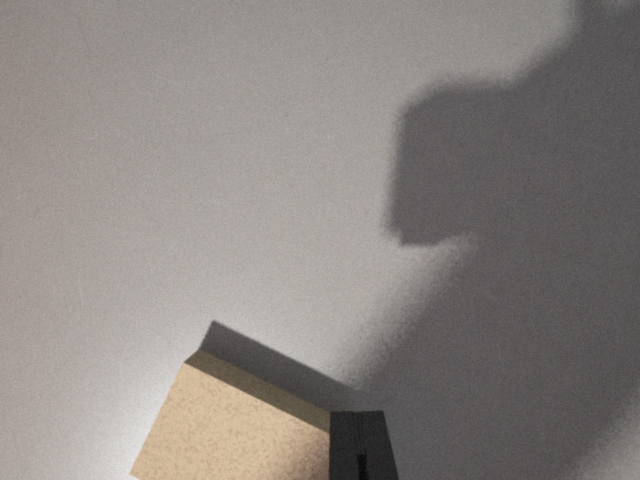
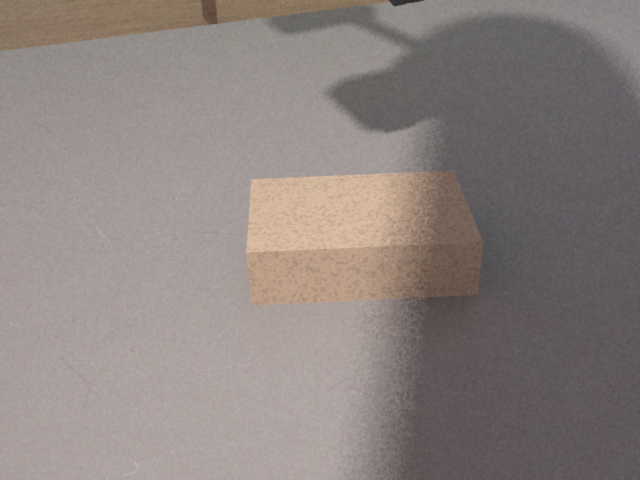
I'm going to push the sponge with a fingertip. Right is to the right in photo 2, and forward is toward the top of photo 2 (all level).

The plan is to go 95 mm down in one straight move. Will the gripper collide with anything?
No.
